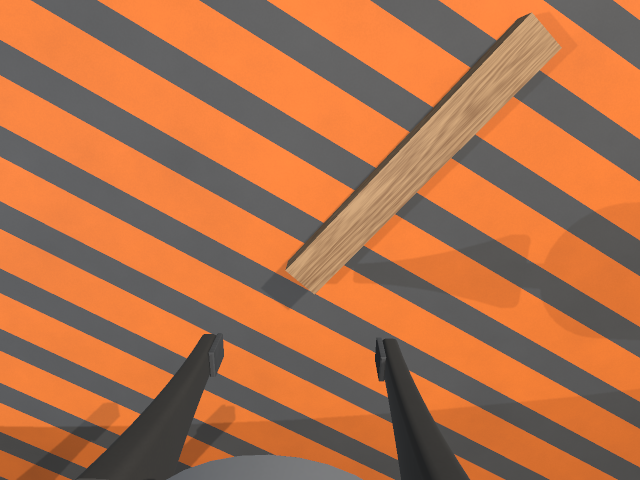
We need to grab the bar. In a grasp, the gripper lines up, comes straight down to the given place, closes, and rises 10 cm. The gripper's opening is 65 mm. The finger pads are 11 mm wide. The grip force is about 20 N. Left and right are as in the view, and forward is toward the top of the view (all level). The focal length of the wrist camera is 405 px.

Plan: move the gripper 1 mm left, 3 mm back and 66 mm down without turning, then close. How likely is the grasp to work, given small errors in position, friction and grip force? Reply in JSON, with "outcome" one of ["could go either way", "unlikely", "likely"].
{"outcome": "unlikely"}

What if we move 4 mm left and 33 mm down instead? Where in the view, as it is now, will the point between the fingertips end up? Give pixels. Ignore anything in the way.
(296, 308)

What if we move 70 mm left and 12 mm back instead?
(141, 368)
